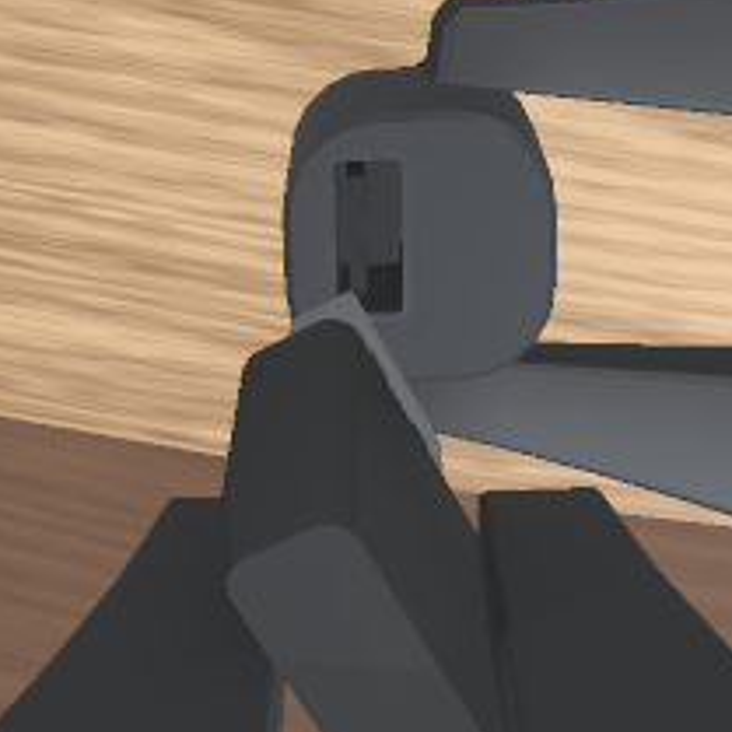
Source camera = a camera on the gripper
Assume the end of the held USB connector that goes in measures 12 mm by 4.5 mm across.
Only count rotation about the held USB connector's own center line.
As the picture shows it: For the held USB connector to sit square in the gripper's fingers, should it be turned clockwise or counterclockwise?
clockwise

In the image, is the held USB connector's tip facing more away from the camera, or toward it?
away

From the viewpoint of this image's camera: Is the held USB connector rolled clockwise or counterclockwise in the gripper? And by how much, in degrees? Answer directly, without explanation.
counterclockwise, 26.8°

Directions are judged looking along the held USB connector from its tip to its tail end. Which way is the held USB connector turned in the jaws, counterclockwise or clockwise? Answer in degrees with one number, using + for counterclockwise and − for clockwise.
-26.8

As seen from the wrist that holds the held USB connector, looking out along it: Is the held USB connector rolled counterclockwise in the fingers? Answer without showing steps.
yes
